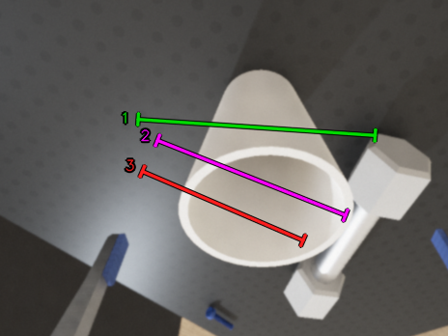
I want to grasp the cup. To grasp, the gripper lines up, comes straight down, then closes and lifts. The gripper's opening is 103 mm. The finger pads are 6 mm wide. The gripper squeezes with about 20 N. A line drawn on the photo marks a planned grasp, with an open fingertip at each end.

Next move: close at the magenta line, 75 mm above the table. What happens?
It's held firmly, and lifts cleanly.
